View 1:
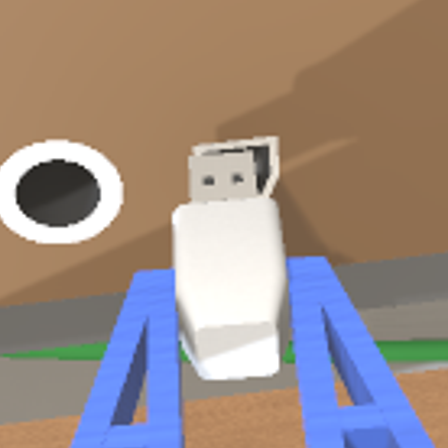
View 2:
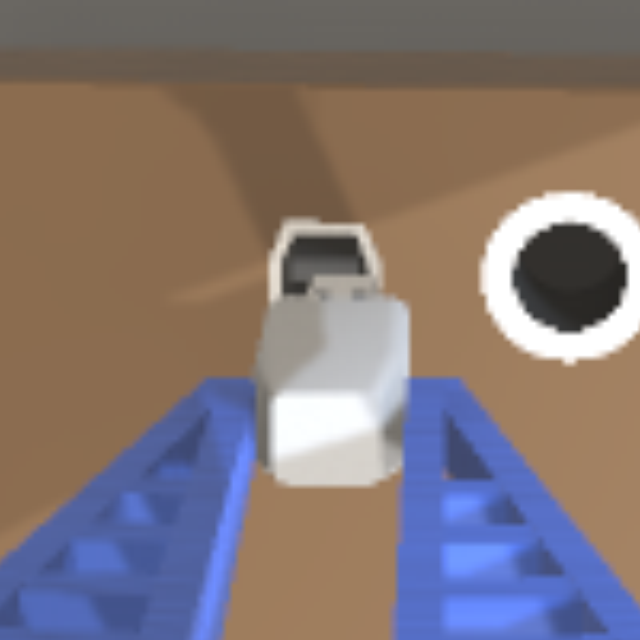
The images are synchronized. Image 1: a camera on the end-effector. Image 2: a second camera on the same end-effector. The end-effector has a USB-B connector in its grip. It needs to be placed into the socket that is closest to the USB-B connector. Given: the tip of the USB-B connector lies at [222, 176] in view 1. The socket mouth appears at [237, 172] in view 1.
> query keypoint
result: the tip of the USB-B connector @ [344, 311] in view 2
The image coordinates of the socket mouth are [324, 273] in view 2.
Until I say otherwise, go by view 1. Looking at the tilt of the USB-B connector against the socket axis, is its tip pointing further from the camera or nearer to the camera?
Further
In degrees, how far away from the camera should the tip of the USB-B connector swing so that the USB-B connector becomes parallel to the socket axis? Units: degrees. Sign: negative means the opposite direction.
-2
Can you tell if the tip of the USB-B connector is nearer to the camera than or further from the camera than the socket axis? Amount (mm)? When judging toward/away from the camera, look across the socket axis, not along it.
Nearer, 2.7 mm
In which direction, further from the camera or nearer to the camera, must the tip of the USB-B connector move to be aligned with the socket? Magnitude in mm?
Further, 2.7 mm
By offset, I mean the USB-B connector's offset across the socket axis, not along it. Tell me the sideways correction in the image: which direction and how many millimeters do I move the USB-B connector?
Right, 2.0 mm
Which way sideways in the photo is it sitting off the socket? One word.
left
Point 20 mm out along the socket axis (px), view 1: [257, 273]
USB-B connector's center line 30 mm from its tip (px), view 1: [236, 337]
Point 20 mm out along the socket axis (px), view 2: [299, 338]
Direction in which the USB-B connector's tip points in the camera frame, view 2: [0.00, -0.18, 0.98]
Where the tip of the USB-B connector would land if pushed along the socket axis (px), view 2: [348, 299]
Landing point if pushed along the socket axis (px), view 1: [219, 158]
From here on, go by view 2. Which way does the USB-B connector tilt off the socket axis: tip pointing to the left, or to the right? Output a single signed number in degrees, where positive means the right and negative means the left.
-4
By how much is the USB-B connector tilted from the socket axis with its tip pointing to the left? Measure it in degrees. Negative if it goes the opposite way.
4
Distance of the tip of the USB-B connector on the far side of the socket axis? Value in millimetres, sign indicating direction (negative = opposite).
1.6
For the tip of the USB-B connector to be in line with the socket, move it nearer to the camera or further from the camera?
Nearer
